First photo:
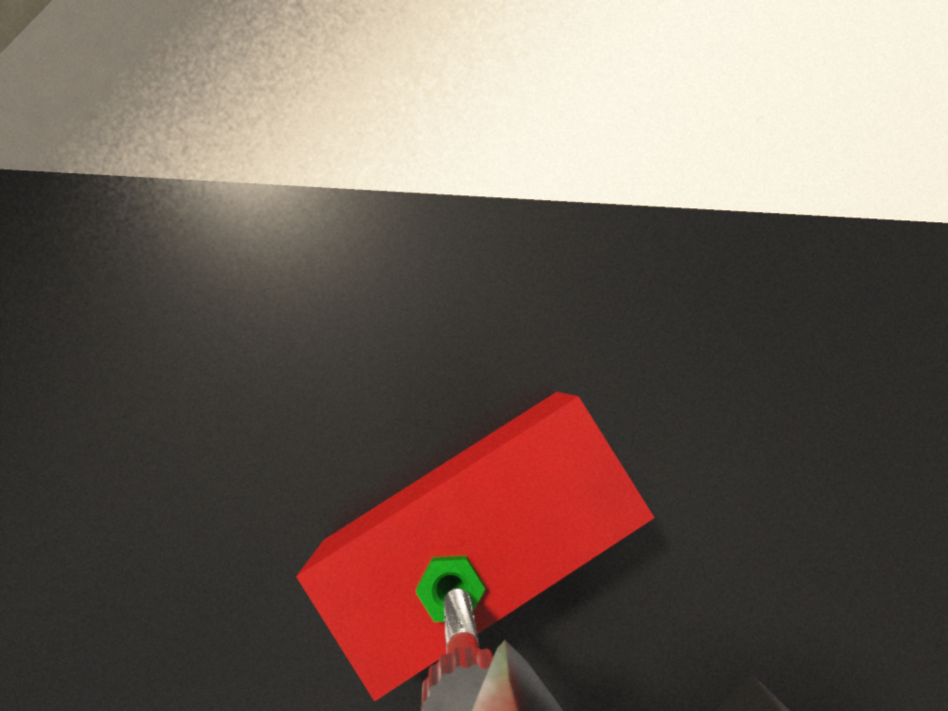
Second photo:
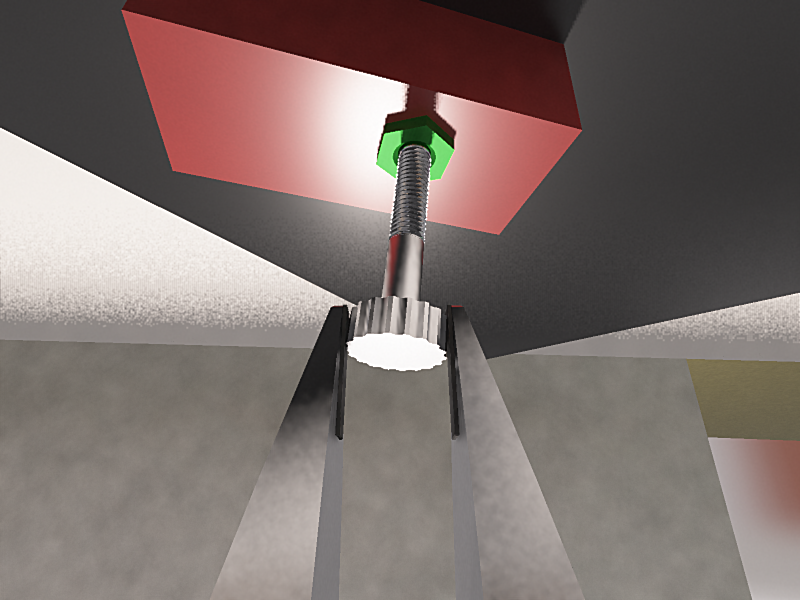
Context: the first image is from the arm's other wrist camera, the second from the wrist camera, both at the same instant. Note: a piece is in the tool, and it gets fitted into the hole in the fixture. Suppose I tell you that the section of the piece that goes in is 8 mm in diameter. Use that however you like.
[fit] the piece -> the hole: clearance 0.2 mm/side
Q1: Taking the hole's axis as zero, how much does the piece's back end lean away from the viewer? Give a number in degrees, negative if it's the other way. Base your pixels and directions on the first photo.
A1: -1
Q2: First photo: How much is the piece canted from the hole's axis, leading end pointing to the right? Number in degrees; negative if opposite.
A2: -2
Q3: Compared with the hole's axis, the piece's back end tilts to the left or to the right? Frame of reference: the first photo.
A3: right
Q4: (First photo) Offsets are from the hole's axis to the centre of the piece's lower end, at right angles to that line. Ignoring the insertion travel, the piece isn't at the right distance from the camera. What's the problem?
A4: It's too far from the camera.
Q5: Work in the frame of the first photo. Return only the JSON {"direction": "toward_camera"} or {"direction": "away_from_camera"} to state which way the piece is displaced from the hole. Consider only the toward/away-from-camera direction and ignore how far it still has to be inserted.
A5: {"direction": "away_from_camera"}
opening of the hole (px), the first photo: (450, 590)
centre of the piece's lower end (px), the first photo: (457, 601)
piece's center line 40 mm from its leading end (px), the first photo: (466, 681)
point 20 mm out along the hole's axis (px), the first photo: (450, 624)
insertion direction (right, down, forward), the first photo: [-0.04, 0.02, 1.00]
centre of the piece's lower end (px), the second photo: (415, 156)
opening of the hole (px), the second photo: (414, 157)
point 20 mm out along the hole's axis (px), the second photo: (411, 221)
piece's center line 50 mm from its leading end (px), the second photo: (396, 346)
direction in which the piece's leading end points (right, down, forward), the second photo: [0.09, -0.89, 0.45]
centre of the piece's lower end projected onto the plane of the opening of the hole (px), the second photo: (415, 148)
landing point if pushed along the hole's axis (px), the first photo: (457, 597)
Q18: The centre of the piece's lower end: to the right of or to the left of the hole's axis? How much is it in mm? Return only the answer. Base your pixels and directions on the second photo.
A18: 0 mm
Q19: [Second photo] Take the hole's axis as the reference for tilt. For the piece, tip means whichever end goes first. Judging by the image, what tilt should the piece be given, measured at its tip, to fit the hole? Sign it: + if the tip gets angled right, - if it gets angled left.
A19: -3°
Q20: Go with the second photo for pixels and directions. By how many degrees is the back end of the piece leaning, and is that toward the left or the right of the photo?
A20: 3°, toward the left.
